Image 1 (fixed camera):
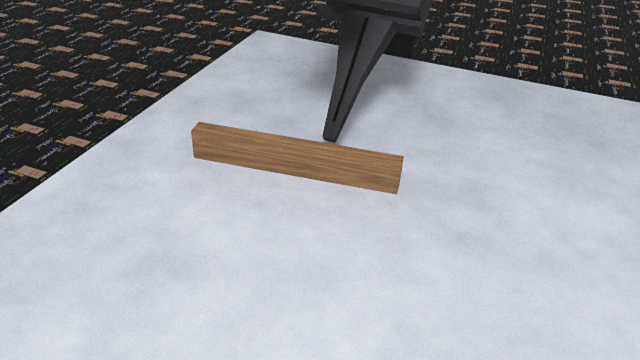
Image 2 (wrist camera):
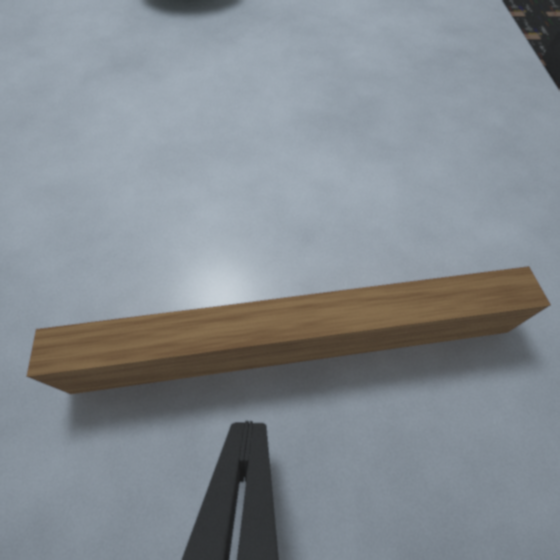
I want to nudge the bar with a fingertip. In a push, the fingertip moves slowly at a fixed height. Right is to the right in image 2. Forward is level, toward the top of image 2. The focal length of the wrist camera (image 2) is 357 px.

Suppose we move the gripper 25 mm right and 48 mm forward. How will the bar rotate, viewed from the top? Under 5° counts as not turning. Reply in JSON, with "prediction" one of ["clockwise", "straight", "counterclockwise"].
{"prediction": "straight"}

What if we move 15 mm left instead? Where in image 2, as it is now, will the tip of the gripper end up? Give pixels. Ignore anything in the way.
(205, 430)

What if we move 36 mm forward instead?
(253, 330)

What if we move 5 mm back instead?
(248, 447)

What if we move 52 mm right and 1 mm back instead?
(403, 434)

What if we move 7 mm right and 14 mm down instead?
(271, 435)

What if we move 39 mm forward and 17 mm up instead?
(250, 303)

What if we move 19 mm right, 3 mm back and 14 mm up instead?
(307, 435)
